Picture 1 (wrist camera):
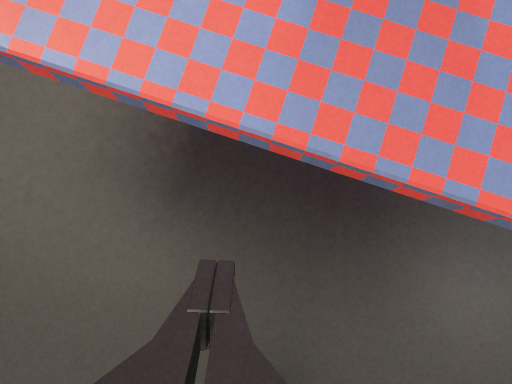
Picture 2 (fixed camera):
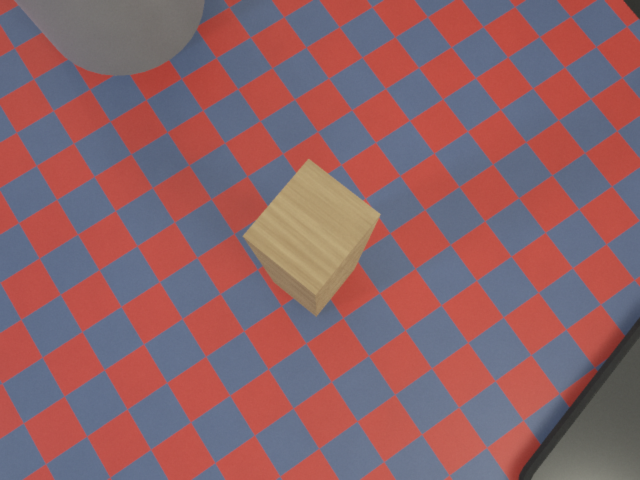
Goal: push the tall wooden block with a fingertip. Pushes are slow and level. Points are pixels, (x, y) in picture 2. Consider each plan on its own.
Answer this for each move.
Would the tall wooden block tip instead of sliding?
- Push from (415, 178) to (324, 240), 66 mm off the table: Yes.
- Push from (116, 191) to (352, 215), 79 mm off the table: Yes.
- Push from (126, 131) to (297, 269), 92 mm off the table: Yes.
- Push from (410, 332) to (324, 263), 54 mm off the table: Yes.
